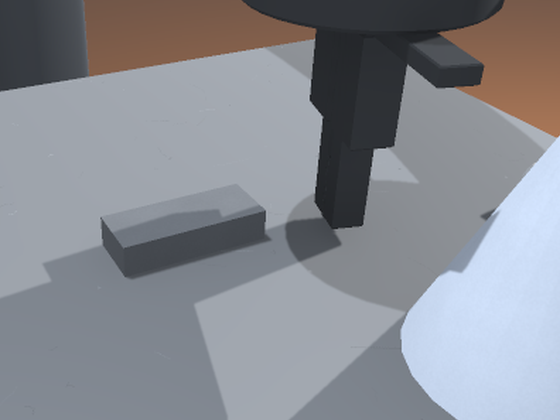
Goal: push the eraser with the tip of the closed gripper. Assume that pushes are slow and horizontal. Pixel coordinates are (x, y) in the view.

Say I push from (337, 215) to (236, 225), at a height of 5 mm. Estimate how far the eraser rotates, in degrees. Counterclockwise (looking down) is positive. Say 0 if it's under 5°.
0
